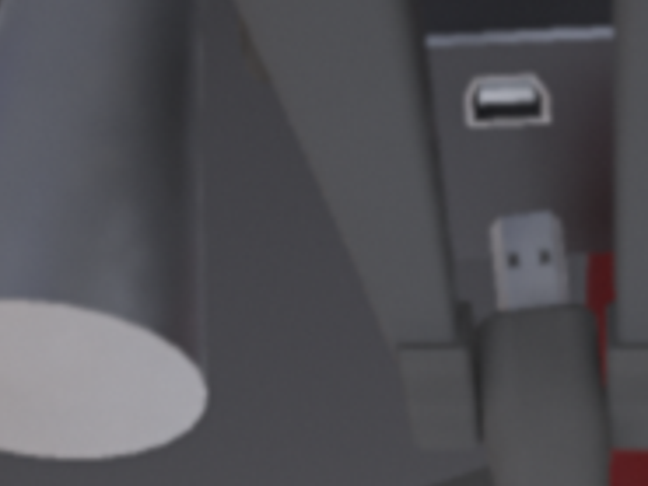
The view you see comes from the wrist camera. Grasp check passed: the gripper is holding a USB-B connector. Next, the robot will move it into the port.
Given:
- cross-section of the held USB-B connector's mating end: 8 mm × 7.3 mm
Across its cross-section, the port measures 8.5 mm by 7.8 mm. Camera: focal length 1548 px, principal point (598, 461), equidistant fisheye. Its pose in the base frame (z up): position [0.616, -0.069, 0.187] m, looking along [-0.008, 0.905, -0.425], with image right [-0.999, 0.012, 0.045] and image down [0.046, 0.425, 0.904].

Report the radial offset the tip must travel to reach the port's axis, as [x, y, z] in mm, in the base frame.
[1.9, -1.8, 0.0]
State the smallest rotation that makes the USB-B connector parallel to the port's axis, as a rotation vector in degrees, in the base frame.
[9, 4, 0]
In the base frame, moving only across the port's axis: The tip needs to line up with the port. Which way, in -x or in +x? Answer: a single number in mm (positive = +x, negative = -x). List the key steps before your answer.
Move right ≈ -1.9 mm, along [-1.00, 0.05, 0.00]
Move away from the camera ≈ -1.7 mm, along [0.05, 1.00, 0.00]
x: -1.9 × -1.0 + -1.7 × 0.05 = 1.8 mm
Answer: 1.8
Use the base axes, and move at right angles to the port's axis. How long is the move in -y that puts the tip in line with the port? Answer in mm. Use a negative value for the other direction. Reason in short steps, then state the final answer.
Move right ≈ -1.9 mm, along [-1.00, 0.05, 0.00]
Move away from the camera ≈ -1.7 mm, along [0.05, 1.00, 0.00]
y: -1.9 × 0.05 + -1.7 × 1.0 = -1.8 mm
Answer: 1.8
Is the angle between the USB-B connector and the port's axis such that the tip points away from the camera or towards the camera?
towards
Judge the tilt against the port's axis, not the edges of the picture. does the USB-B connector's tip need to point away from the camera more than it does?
yes
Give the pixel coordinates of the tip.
(525, 226)
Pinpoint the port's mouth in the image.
(506, 100)
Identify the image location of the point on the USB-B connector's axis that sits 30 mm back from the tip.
(552, 477)
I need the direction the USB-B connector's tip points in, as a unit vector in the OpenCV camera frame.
[-0.11, -0.96, 0.27]
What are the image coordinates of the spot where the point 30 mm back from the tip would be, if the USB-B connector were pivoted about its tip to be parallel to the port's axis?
(532, 463)
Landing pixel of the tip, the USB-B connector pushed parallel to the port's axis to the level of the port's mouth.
(523, 109)
